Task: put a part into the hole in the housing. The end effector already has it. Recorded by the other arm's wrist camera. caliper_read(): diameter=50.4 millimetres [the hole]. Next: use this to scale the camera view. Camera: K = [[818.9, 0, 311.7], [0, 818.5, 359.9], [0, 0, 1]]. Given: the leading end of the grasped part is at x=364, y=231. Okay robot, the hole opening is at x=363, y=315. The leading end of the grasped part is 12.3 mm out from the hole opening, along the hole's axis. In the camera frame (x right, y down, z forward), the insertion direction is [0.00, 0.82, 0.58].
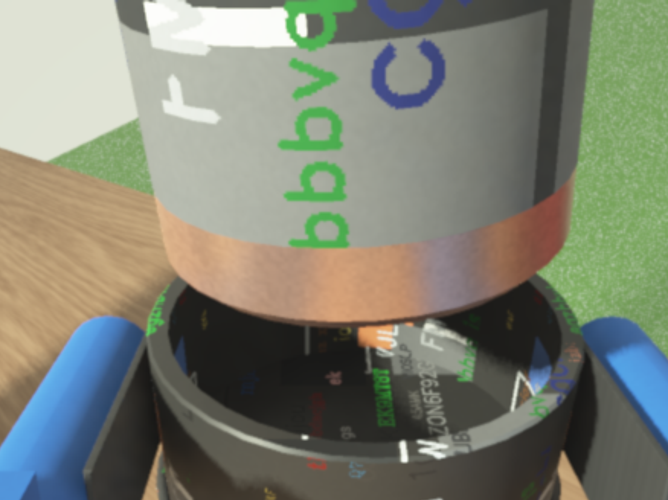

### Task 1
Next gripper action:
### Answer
Swing the part's back end 5° right, pivoting on its leading end. Then guide it straight in.
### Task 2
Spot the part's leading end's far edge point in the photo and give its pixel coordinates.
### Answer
x=367, y=164
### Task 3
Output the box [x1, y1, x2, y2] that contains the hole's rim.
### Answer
[168, 229, 560, 441]
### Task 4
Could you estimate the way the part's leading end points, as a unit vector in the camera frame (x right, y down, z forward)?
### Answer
[0.08, 0.82, 0.56]
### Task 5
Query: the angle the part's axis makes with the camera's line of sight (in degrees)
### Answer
64
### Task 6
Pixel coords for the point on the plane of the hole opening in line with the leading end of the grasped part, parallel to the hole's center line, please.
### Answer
x=360, y=317
